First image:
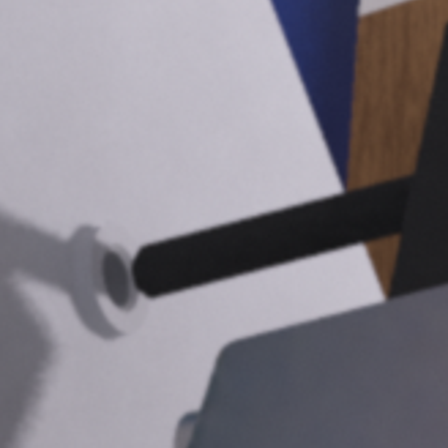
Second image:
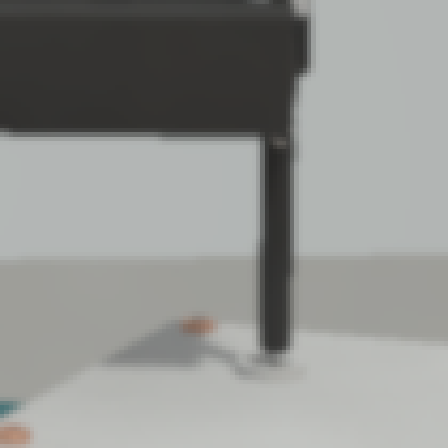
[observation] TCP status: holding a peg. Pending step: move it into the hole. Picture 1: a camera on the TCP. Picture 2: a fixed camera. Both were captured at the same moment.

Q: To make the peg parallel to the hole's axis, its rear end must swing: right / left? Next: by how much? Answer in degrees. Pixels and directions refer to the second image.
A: 0°
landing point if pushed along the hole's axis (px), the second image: [274, 362]
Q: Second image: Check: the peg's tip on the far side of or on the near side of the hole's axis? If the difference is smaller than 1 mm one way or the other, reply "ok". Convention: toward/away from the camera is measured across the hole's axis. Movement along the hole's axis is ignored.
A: ok
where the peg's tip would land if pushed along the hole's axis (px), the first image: [125, 278]
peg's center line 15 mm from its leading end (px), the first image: [305, 230]
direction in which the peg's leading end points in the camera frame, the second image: [0.01, 0.98, 0.22]
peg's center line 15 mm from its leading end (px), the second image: [276, 242]
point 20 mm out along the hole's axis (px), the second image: [274, 213]
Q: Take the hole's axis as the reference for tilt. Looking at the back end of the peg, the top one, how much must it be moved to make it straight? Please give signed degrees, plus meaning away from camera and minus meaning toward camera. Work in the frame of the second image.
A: +4°
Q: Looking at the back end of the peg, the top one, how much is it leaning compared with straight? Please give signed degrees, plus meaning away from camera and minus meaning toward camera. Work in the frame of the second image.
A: -4°
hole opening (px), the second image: [271, 361]
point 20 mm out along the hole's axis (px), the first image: [337, 207]
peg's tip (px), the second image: [274, 352]
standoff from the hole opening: 1.4 mm
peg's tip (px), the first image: [139, 274]
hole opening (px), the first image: [121, 277]
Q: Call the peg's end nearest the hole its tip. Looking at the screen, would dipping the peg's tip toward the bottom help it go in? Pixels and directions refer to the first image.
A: Yes
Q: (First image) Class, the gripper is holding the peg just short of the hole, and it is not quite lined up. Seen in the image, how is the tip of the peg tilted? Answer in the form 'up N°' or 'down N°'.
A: up 3°
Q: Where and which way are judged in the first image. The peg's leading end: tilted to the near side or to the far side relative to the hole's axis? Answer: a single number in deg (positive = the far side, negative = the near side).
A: -2
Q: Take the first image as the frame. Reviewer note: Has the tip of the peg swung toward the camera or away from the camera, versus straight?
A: The tip has swung 2° toward the camera.
